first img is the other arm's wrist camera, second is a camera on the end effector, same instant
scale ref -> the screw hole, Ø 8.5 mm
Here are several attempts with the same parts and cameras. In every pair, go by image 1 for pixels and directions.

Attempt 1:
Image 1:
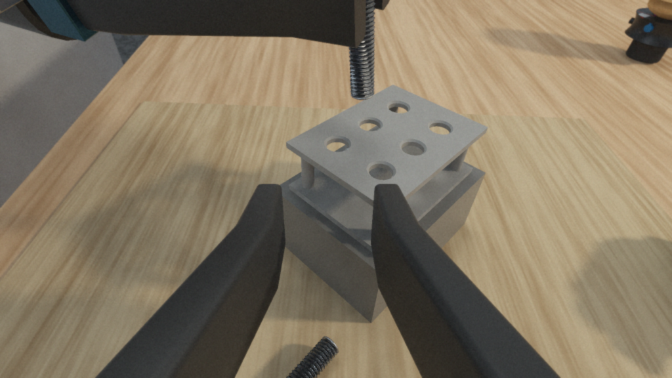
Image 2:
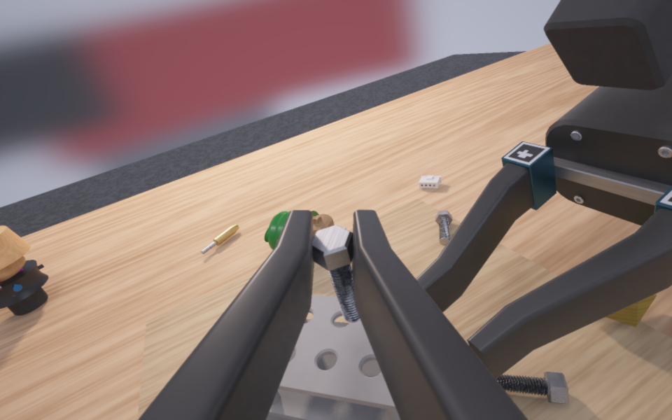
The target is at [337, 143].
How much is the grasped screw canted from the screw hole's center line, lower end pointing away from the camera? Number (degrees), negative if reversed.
-2
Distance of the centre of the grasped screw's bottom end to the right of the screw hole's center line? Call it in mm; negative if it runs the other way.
7.4
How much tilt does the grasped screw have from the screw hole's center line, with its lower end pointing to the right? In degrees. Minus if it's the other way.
6
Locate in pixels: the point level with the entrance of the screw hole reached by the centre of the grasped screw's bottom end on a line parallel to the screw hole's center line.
[357, 145]
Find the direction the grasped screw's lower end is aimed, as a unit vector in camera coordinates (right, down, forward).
[0.06, 0.76, 0.64]

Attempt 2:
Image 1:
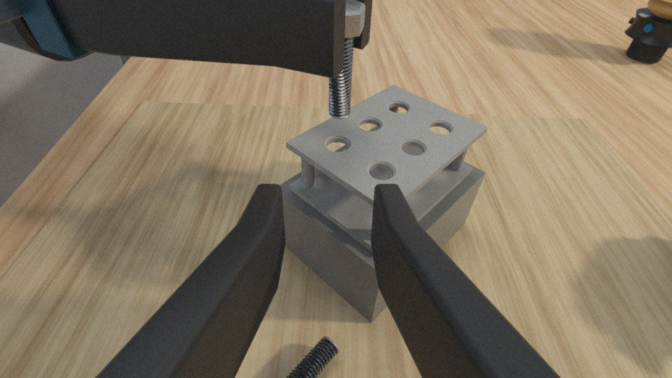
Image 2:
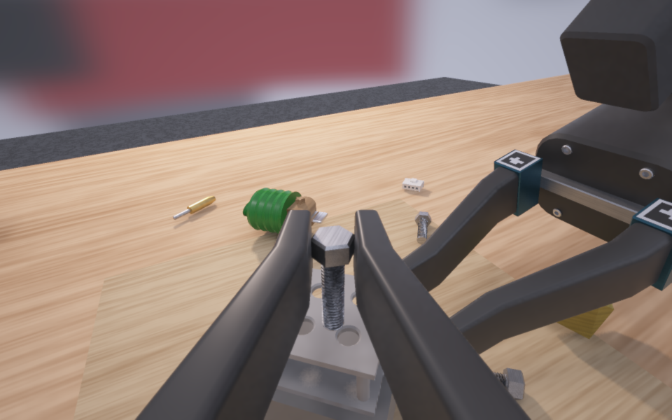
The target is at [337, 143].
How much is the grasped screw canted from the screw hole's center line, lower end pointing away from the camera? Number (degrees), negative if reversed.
3
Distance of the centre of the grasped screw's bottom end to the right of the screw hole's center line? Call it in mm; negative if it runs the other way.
0.2
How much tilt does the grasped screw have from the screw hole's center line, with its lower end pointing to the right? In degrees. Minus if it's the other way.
1
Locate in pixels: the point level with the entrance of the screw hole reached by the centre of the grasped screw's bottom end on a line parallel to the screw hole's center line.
[338, 134]
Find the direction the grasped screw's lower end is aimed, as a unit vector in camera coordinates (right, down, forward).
[-0.01, 0.70, 0.71]

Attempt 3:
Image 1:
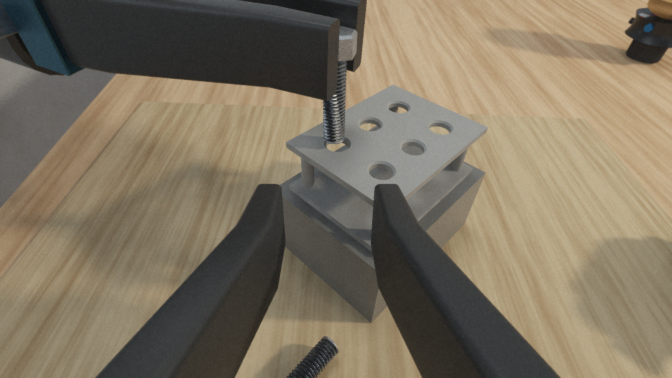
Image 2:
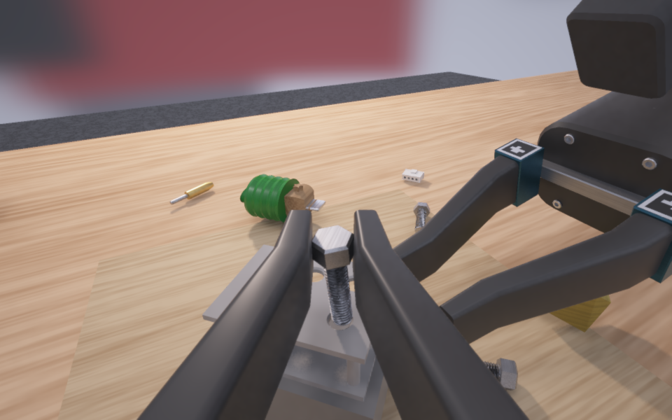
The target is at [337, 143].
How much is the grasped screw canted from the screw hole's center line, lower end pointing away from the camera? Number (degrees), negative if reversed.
-5
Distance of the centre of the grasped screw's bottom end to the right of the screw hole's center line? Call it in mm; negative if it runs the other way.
-1.4
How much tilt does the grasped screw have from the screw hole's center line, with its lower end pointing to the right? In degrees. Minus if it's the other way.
1
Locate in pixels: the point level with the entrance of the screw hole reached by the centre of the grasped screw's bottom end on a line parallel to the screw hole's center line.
[333, 143]
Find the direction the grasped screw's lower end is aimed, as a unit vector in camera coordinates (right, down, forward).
[-0.01, 0.79, 0.61]

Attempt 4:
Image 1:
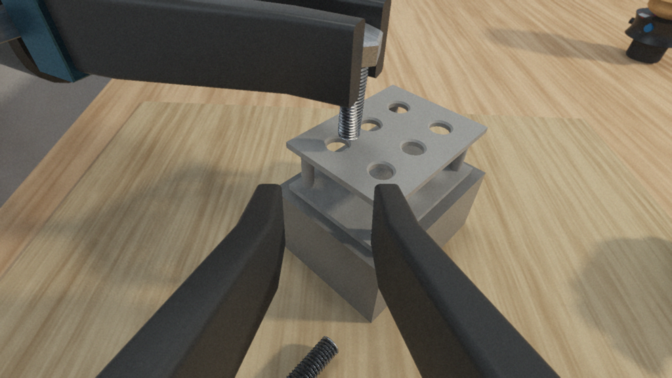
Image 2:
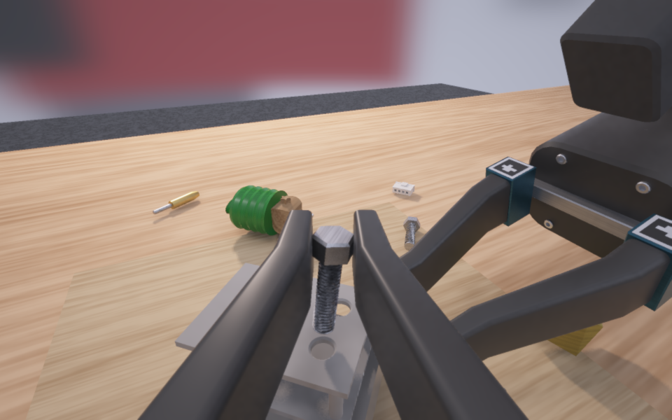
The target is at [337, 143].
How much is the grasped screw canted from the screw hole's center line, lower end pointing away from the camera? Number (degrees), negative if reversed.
7
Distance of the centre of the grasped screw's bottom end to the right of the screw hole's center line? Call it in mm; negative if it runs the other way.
3.8
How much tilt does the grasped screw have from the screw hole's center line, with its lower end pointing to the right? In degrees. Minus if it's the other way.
-1
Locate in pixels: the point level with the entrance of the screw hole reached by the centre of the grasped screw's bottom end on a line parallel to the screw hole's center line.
[347, 147]
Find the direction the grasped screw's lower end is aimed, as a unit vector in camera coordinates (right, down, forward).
[-0.05, 0.65, 0.76]
